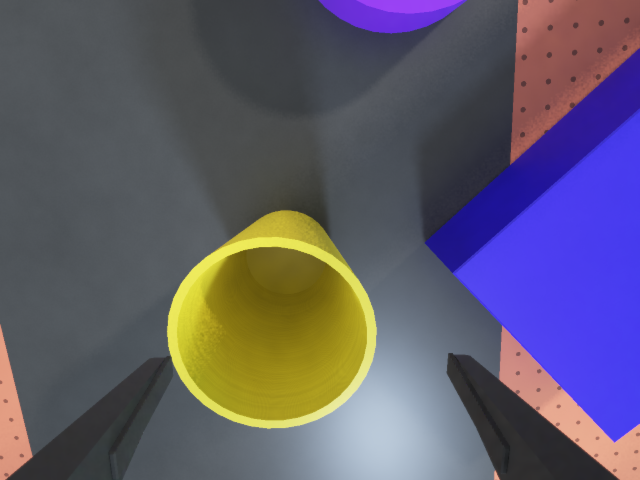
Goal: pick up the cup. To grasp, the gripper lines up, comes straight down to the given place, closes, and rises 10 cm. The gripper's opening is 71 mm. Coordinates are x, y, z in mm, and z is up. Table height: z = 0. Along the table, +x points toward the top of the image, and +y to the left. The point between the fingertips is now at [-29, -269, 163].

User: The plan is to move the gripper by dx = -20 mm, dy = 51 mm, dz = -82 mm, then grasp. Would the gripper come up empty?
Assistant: No

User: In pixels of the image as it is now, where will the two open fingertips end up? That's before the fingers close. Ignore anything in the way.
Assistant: [111, 311] and [274, 310]
